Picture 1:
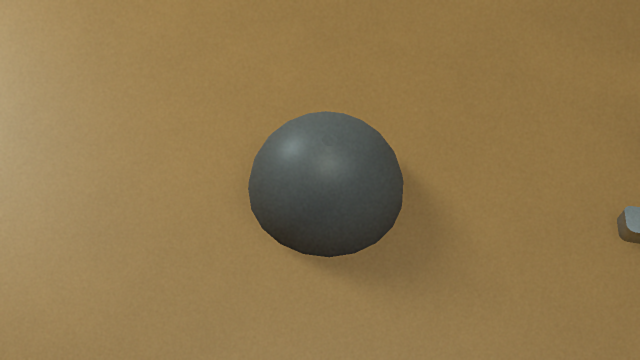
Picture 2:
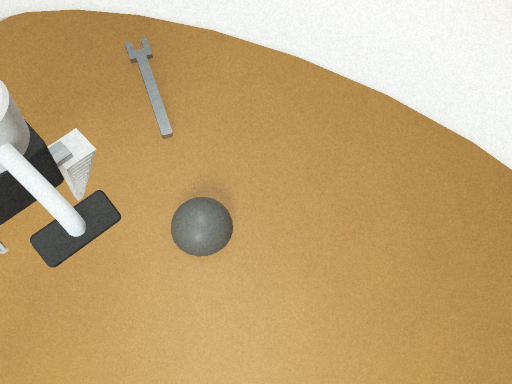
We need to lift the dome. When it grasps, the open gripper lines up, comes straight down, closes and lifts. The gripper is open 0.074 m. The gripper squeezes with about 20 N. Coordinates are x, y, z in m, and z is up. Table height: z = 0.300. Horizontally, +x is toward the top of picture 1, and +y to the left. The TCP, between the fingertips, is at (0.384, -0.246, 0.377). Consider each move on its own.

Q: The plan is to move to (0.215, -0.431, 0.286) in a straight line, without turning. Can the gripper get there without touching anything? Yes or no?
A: No

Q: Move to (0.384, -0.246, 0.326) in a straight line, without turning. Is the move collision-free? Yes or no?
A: Yes

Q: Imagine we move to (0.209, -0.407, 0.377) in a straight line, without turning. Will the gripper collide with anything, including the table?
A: No

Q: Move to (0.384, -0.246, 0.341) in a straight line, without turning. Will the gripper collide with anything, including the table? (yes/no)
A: no
